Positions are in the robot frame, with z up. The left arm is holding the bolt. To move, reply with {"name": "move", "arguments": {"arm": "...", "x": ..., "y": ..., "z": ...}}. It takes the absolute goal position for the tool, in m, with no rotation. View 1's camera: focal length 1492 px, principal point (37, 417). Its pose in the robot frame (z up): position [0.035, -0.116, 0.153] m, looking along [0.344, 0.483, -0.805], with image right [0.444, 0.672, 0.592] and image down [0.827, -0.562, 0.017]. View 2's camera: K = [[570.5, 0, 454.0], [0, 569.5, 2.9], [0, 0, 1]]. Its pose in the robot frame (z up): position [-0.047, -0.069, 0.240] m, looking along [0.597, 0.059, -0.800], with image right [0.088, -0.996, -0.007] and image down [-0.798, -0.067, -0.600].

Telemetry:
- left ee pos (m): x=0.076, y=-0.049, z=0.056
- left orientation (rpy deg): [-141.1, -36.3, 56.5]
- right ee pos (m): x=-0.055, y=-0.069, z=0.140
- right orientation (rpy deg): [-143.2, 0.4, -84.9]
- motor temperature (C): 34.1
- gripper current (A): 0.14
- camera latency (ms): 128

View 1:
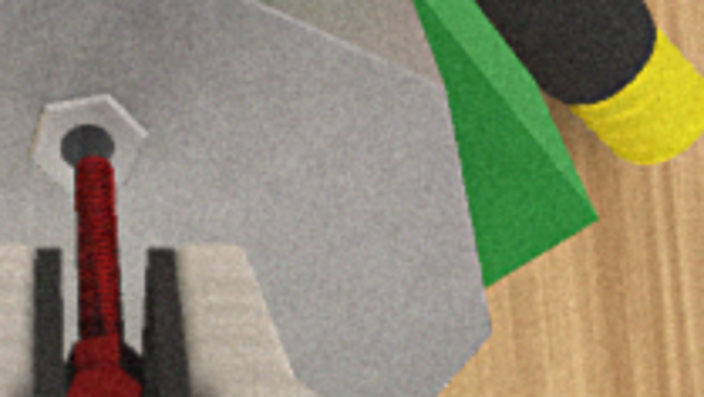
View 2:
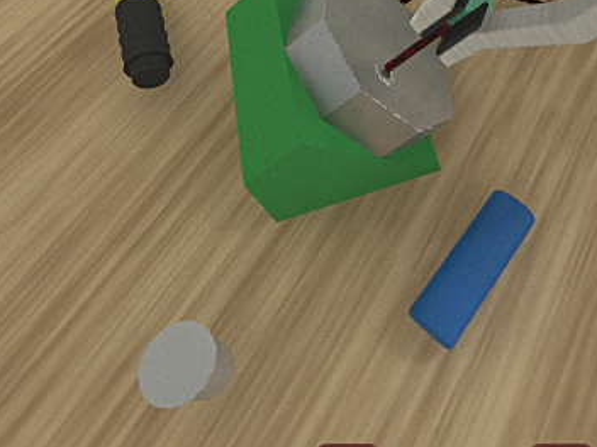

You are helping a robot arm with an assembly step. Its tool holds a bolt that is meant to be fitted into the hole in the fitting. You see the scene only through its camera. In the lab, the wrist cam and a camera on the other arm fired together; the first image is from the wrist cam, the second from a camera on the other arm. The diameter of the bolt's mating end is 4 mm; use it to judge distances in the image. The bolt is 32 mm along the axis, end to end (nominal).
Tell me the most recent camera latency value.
128 ms

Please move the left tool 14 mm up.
{"name": "move", "arguments": {"arm": "left", "x": 0.076, "y": -0.049, "z": 0.070}}
